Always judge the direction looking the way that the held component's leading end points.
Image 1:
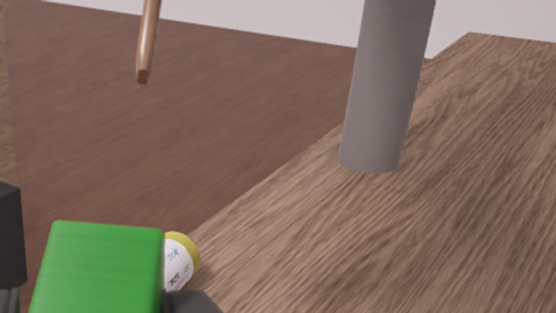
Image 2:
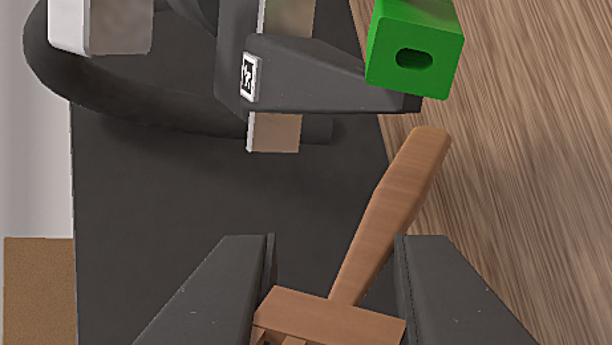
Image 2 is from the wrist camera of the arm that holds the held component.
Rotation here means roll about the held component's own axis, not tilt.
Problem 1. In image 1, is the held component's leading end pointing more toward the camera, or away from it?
Toward

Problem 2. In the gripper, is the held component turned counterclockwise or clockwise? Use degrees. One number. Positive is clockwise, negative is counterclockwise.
8.4
